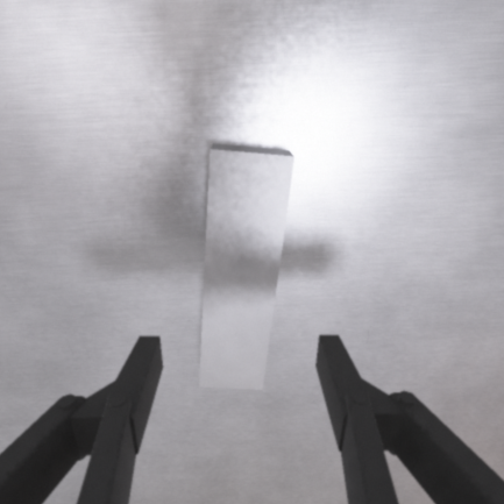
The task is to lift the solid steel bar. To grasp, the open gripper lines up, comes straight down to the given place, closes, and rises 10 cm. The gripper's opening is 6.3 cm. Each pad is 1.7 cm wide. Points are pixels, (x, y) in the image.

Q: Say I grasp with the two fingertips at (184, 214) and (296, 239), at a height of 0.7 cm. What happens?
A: It swings in the fingers, since they grip too far from its center of mass.
